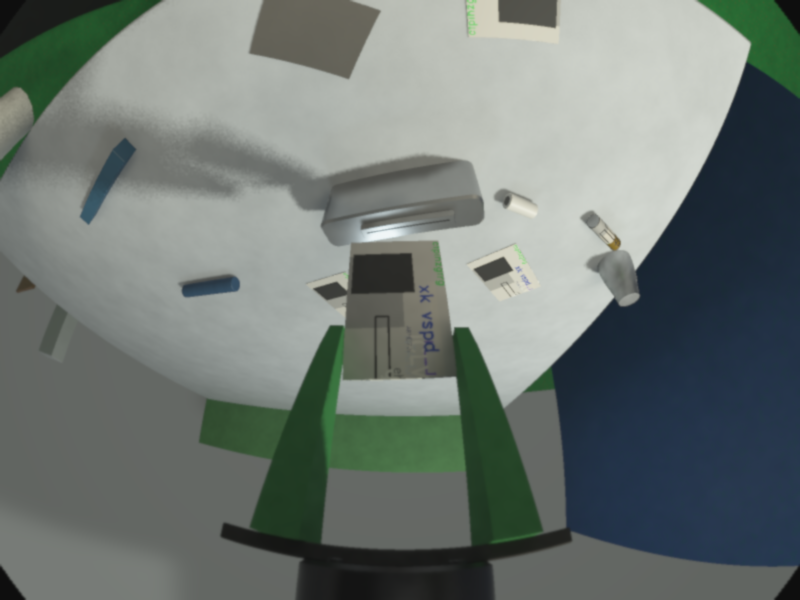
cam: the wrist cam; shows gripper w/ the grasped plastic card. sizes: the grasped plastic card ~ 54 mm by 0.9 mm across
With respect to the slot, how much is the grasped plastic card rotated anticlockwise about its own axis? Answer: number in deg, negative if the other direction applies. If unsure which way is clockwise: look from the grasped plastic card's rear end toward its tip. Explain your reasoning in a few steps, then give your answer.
Across its tip, its midline runs from (353, 242) to (436, 240)
Matched to the slot, that would run from (355, 249) to (435, 233)
So it's rolled about 14° clockwise
=> -14
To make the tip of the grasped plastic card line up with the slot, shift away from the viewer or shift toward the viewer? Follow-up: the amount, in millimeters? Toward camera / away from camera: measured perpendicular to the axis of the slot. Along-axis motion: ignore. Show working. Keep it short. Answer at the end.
Tip at (394, 241), slot at (407, 226)
Gap along the axis ≈ 11.8 mm
Pushed straight in, it lands at (395, 228)
Its miss has a component of 2.3 px away from the viewer
Scale that way ≈ 1.12 px/mm
Offset = 2.3 / 1.12 = 2.1 mm
=> 2.1 mm toward
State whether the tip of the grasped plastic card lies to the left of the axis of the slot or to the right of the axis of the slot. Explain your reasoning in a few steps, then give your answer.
Tip at (394, 241), slot at (407, 226)
Gap along the axis ≈ 11.8 mm
Pushed straight in, it lands at (395, 228)
Its miss has a component of 11.9 px to the left
Scale that way ≈ 1.57 px/mm
Offset = 11.9 / 1.57 = 7.6 mm
=> Left
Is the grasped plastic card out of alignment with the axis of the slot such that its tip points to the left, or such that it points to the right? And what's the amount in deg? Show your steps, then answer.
Tip at (394, 241)
50 mm back along its center line: (397, 312)
If it were straight, that would be at (391, 312)
The difference has a component of 5.7 px to the right
At about 1.93 px/mm, that's 5.7 / 1.93 = 3.0 mm
Its rear end leans asin(3.0 / 50) = 3° that way, so its tip points to the left
=> 3° left
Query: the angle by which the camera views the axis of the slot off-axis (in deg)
44
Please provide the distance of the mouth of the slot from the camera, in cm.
19.1 cm
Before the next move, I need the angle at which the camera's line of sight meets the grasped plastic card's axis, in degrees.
47
